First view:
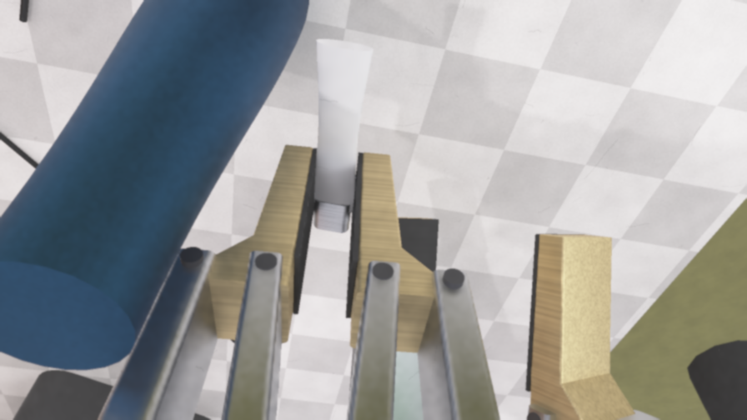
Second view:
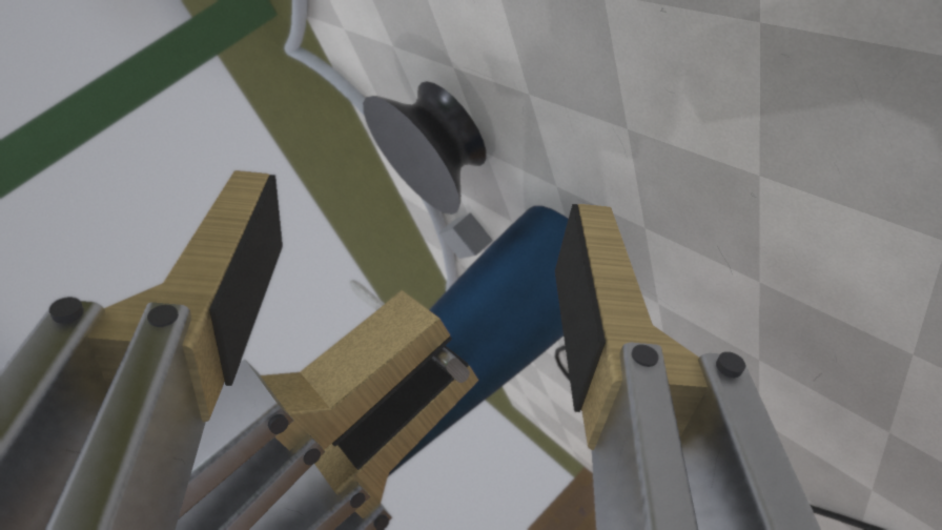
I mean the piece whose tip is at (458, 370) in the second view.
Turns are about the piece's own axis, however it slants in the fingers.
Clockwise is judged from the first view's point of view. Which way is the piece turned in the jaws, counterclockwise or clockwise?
Clockwise

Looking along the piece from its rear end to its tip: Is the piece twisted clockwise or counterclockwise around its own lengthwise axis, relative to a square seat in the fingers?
Clockwise

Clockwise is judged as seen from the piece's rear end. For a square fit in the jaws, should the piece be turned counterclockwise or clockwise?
Counterclockwise
